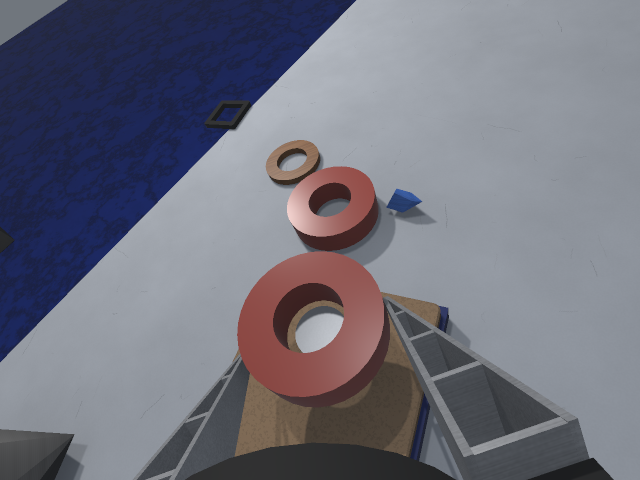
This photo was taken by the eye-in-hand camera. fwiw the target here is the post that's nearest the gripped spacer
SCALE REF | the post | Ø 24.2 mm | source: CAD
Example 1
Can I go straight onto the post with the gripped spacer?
Yes. It's lined up and straight, so push it straight on.
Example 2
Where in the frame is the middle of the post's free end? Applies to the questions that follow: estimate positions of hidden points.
(321, 331)
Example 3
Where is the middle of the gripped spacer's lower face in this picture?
(319, 332)
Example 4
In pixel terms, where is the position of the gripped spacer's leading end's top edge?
(319, 271)
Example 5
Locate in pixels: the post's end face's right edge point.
(347, 328)
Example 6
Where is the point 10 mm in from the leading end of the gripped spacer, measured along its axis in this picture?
(313, 323)
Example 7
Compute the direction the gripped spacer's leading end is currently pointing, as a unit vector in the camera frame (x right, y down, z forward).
[0.27, 0.57, 0.77]
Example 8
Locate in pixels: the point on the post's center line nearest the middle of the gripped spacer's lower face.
(319, 329)
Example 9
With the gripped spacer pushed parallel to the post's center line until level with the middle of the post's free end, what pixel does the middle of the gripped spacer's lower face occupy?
(320, 333)
